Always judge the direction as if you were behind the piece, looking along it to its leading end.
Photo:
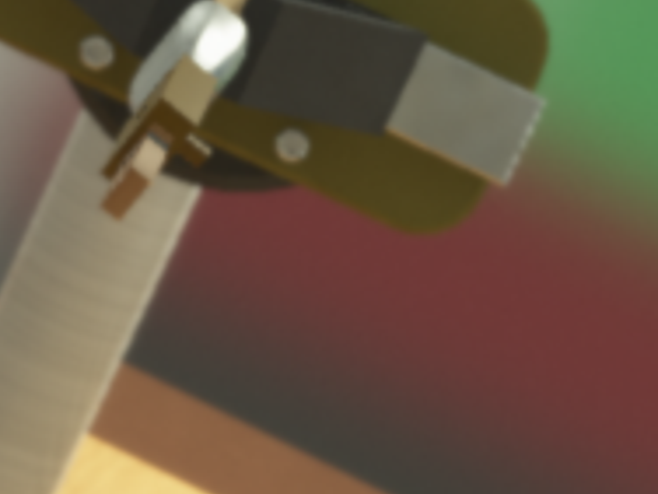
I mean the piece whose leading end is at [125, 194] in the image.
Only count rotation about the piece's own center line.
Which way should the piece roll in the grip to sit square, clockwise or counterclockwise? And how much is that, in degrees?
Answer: 14.5 degrees clockwise

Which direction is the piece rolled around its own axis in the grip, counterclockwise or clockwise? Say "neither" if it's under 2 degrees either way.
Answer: Counterclockwise
